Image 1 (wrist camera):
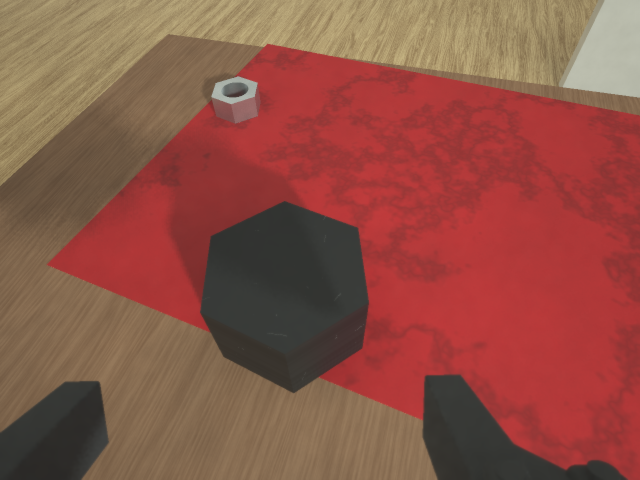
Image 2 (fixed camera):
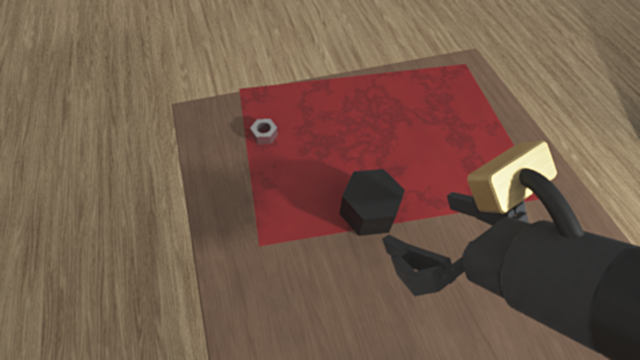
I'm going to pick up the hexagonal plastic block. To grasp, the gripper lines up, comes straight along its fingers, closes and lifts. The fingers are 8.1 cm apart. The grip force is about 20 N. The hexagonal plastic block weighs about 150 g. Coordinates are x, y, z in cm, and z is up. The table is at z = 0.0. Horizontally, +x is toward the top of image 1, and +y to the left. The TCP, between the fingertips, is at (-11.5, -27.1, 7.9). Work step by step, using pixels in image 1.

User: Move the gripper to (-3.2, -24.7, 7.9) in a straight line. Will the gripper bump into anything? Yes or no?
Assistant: Path of the gripper's tip: (263, 410) to (218, 181)
Height above the table: 7.9 cm to 7.9 cm
Nothing is in the way.
Answer: No
